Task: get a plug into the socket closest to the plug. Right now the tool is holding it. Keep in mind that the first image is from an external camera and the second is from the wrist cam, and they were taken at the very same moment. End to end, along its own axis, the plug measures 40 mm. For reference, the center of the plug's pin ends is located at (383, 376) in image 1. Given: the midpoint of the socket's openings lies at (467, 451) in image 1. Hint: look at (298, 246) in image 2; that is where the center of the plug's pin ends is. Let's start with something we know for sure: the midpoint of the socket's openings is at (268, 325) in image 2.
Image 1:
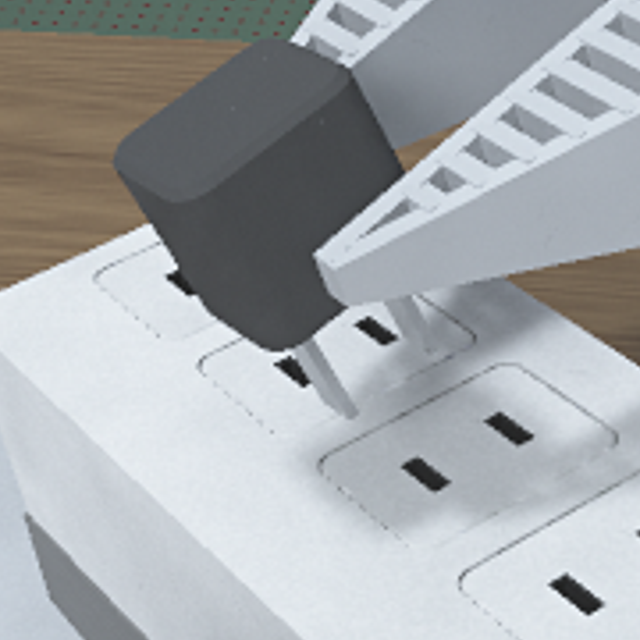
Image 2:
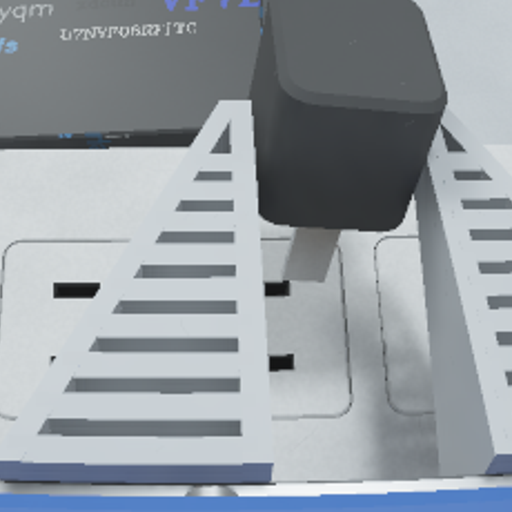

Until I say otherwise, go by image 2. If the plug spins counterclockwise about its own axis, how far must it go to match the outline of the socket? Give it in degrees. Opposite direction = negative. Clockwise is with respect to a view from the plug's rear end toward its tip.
0

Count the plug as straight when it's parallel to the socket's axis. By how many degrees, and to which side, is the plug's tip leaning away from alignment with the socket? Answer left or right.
4 degrees, left

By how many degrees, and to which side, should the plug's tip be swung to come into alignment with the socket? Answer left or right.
4 degrees, right

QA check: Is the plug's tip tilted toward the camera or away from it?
The tip is tilted 15° toward the camera.

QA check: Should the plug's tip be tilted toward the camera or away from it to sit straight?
The tip should be tilted 15° away from the camera.

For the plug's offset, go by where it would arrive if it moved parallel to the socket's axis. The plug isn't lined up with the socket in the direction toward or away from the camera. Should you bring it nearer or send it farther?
Nearer

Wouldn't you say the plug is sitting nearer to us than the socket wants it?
No
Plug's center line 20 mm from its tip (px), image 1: (307, 249)
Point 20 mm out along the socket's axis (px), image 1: (443, 317)
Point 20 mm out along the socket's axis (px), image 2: (276, 271)
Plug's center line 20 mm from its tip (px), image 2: (326, 150)
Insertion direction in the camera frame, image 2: [0.01, 0.53, 0.85]
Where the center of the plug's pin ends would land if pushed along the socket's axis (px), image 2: (291, 283)
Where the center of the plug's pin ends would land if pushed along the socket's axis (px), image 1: (400, 463)

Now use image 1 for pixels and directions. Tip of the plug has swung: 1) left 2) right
2
